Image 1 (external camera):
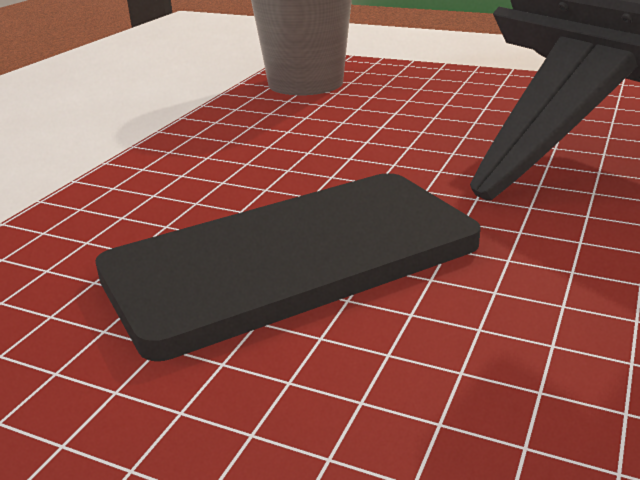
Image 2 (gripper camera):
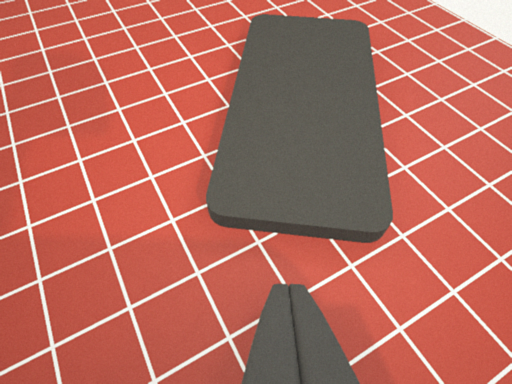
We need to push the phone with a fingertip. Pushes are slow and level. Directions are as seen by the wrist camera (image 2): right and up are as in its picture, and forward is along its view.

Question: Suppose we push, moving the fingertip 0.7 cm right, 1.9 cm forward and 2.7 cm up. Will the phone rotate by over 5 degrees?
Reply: No.
